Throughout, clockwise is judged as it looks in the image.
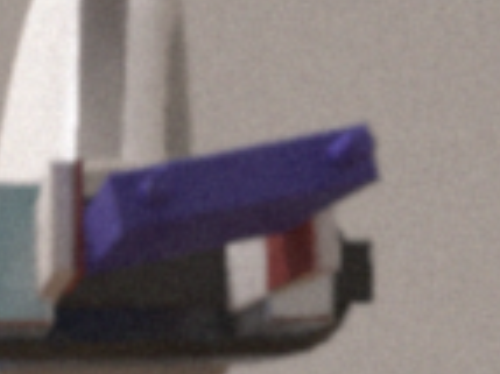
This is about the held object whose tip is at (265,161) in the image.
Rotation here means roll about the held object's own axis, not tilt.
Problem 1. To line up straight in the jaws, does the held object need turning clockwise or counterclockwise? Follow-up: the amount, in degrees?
clockwise, 12 deg

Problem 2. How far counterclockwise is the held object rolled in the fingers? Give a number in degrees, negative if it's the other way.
12
